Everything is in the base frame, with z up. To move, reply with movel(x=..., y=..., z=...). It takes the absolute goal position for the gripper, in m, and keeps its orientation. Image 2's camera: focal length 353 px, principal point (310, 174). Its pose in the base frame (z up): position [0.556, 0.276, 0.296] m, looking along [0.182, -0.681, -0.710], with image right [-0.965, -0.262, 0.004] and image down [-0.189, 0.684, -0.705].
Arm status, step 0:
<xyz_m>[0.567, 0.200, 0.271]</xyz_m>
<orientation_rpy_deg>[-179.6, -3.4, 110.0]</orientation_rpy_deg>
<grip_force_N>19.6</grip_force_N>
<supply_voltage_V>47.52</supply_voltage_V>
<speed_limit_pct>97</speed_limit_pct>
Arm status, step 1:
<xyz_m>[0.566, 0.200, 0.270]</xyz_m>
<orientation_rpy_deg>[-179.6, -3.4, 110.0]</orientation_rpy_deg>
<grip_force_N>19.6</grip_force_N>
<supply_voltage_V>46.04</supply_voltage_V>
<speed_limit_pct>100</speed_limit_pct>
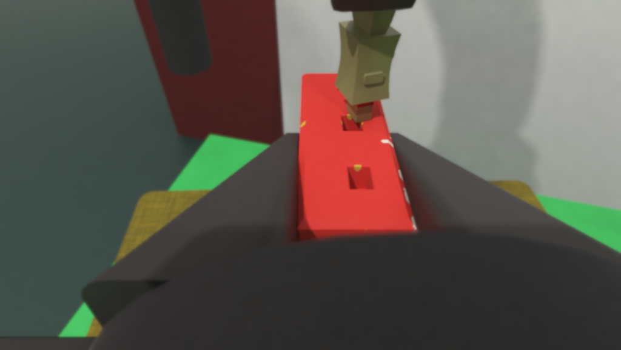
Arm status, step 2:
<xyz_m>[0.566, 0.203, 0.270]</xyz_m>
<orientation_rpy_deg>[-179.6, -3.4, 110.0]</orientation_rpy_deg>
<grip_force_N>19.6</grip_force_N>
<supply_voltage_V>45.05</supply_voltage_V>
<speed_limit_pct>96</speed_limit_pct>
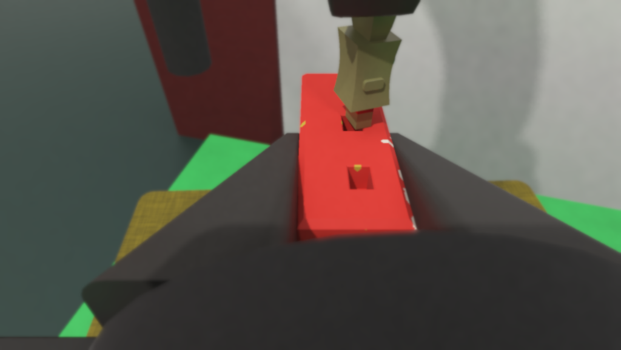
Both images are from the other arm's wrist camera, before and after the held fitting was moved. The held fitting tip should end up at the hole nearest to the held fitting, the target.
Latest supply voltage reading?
45.05 V

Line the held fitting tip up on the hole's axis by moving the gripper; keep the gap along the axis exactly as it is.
movel(x=0.567, y=0.203, z=0.270)
